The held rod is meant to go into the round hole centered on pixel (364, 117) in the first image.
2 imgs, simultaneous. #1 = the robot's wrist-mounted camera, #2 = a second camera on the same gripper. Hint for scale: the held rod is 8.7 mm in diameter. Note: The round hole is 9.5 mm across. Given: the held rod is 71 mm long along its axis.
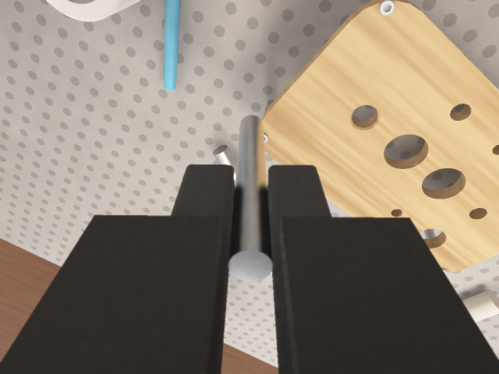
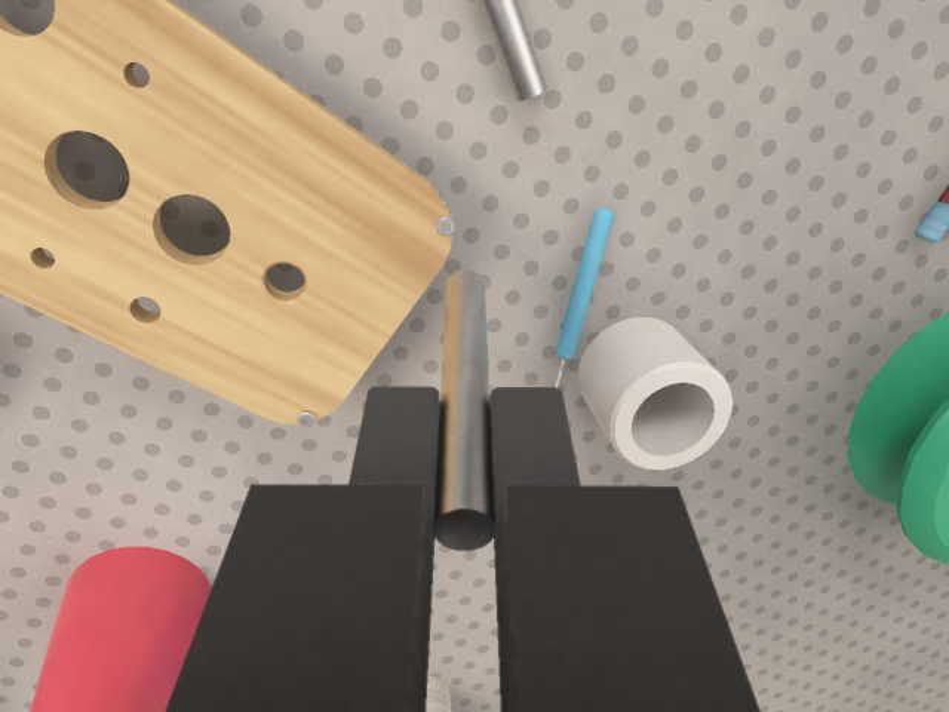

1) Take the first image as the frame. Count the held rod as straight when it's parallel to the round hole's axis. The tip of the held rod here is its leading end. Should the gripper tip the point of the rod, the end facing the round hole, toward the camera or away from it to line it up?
Toward the camera

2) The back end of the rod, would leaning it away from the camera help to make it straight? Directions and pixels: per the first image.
Yes

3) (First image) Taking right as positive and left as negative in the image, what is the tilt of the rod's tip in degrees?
-9°

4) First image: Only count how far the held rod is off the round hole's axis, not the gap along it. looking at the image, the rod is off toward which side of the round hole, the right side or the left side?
the left side

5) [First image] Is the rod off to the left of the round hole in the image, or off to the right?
It's off to the left.
